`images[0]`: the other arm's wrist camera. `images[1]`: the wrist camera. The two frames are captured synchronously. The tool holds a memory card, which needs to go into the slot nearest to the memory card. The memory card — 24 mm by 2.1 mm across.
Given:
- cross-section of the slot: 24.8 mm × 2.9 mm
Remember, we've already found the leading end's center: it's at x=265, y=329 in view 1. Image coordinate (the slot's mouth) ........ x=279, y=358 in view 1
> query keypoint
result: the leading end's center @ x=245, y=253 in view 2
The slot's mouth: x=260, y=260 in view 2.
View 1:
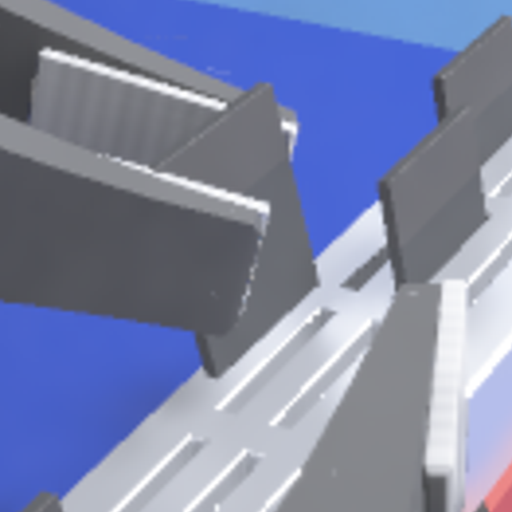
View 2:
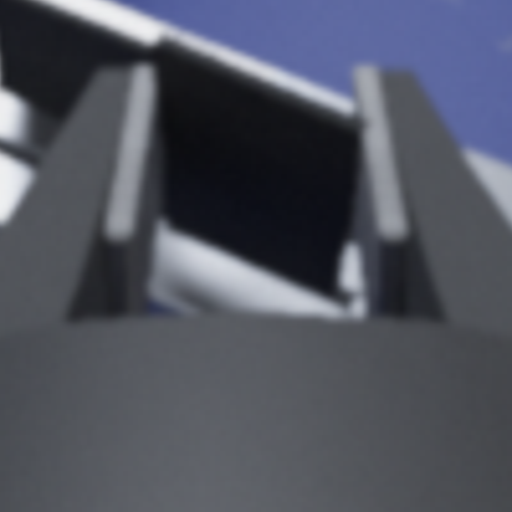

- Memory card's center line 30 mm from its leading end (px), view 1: x=213, y=136
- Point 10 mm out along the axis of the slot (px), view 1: x=265, y=299
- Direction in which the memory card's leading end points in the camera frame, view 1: [0.13, 0.82, 0.55]
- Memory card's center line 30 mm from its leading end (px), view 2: x=258, y=92
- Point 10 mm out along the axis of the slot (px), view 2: x=265, y=212
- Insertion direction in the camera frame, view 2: [-0.06, 0.65, 0.76]
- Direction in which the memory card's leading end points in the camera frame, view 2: [-0.05, 0.63, 0.78]
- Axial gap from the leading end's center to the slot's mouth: 4 mm
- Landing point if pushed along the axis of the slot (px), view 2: x=243, y=270
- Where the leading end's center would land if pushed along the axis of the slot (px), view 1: x=270, y=351
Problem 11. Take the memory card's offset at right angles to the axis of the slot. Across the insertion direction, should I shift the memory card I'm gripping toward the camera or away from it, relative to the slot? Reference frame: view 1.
I should shift it toward the camera.
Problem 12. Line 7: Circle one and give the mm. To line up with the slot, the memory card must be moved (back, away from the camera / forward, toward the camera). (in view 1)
Forward, toward the camera, 2 mm
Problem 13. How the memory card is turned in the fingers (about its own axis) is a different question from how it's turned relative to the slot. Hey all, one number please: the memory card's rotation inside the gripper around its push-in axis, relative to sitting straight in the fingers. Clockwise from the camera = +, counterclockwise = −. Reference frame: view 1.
28°
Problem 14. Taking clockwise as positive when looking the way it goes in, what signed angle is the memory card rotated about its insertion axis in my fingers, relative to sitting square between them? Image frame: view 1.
28°
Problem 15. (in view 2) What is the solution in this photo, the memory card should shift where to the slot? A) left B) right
B
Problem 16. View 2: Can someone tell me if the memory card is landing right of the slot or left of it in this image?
It's landing left of it.
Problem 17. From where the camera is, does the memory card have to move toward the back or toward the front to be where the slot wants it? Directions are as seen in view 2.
back
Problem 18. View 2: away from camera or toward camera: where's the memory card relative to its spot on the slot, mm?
toward camera, 2 mm
